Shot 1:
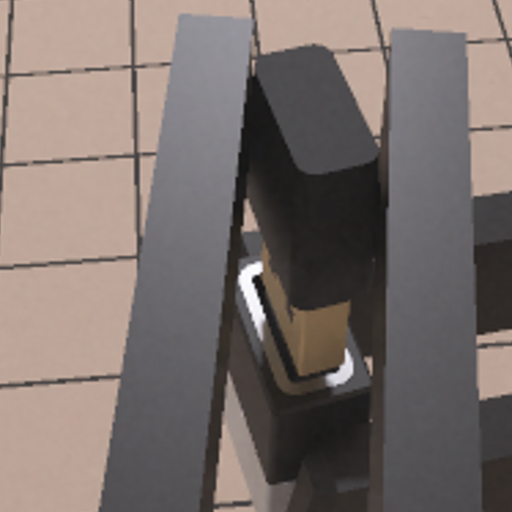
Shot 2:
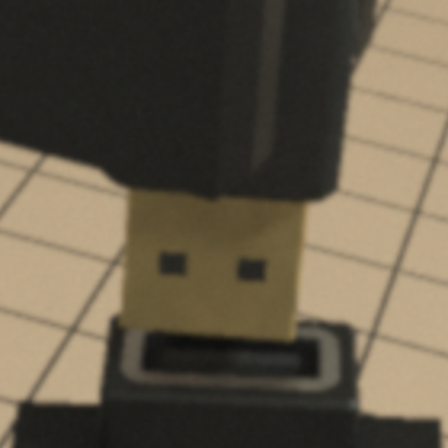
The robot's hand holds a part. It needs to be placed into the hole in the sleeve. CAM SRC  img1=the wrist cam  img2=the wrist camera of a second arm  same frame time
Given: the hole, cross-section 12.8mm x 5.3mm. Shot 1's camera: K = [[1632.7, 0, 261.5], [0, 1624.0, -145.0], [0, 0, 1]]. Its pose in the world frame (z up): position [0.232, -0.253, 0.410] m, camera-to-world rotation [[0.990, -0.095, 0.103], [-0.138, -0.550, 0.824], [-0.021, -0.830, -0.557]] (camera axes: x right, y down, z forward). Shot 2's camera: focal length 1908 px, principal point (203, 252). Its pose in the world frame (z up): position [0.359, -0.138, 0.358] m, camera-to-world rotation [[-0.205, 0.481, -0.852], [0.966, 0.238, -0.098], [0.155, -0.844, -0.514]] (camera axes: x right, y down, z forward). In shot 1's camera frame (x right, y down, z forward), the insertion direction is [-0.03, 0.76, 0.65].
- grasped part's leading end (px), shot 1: (301, 319)
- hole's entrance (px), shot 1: (295, 322)
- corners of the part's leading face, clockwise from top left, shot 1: (260, 276), (303, 265), (345, 365), (299, 378)
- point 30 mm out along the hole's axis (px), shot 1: (310, 123)
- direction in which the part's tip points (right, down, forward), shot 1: [-0.02, 0.78, 0.62]
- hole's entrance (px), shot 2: (231, 355)
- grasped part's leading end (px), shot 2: (207, 318)
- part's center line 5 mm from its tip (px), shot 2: (212, 257)
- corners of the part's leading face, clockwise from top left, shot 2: (124, 294), (293, 307), (293, 343), (119, 329)
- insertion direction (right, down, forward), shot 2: [-0.03, 0.85, 0.53]
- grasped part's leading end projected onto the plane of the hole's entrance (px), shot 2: (206, 353)
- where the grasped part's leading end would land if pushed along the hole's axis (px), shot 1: (300, 337)

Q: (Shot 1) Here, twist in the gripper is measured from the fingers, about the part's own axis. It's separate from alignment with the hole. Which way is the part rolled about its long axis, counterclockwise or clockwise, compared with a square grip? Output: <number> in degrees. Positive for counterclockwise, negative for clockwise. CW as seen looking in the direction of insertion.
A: 22

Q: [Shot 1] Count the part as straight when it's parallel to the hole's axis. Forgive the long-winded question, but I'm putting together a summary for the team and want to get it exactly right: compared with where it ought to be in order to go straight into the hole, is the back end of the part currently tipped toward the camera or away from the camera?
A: Away

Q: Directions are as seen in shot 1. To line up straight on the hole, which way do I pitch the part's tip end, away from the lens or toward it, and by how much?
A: Away from the lens, 2°

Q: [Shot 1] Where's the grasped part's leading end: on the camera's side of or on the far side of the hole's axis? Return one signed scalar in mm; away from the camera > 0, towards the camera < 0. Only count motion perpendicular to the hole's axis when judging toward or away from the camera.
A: -1.6

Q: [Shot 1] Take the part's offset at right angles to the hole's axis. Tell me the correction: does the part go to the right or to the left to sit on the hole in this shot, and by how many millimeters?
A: To the left, 0.6 millimeters

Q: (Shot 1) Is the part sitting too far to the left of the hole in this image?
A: No

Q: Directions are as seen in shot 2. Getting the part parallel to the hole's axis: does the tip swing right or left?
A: right

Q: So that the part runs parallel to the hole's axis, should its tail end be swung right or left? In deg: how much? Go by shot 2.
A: 2° left
